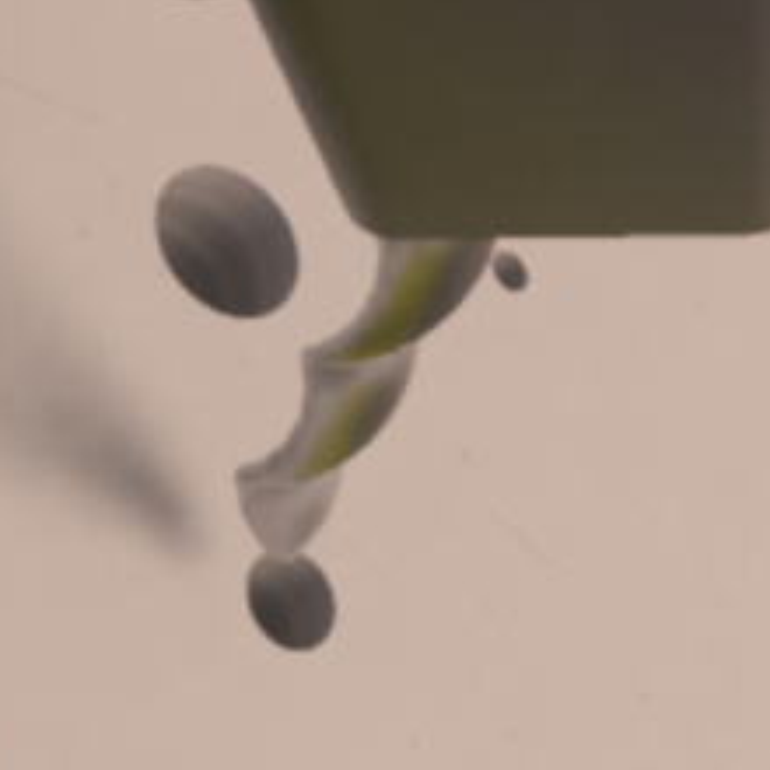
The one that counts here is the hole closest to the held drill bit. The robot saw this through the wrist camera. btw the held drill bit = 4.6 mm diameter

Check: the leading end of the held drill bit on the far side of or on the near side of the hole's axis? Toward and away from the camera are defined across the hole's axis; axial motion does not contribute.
near side
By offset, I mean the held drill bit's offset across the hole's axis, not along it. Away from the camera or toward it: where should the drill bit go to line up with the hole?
Away from it
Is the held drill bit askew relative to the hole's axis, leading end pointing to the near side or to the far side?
far side
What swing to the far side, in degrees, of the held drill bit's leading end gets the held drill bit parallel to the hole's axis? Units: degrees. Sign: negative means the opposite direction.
-17
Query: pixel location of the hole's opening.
[291, 599]
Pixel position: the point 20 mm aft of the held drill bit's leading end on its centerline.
[391, 309]
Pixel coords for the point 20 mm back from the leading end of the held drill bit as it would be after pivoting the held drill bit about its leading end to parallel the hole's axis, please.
[548, 325]
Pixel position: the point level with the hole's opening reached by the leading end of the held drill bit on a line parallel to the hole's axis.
[200, 562]
